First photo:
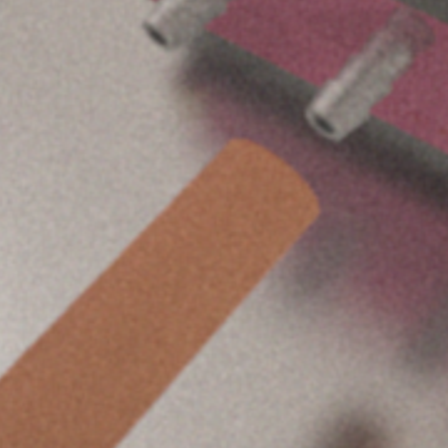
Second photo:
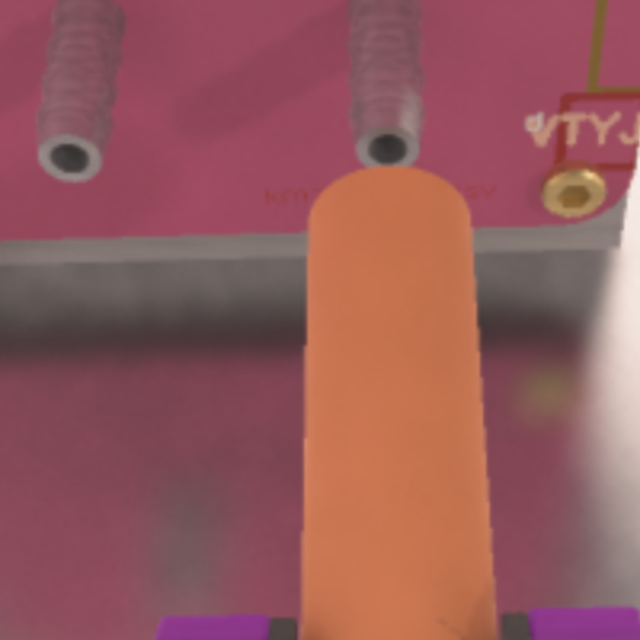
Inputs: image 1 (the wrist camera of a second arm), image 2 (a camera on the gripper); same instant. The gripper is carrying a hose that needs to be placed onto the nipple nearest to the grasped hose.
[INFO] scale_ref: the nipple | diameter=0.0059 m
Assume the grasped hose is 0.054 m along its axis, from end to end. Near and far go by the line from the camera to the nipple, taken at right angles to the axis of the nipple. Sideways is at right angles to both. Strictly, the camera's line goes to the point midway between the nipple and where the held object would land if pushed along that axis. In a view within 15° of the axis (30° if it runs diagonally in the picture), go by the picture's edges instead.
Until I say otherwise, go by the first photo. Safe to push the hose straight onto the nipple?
Yes. It's lined up and straight, so guide it straight on.

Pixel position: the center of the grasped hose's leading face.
(275, 177)

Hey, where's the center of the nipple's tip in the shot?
(323, 124)

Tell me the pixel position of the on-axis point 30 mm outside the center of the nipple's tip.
(106, 360)

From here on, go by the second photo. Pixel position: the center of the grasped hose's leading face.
(389, 223)

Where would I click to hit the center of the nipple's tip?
(387, 149)

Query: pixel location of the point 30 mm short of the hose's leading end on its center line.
(397, 582)

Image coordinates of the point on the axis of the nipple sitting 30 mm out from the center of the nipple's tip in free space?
(395, 480)

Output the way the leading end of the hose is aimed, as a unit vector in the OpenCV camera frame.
[-0.01, -0.83, 0.56]

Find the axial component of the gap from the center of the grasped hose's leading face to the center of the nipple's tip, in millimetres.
7.5 mm

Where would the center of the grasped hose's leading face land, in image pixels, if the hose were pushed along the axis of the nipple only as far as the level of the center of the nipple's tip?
(387, 149)

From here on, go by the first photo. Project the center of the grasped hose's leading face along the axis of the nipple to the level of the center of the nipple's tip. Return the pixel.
(323, 124)
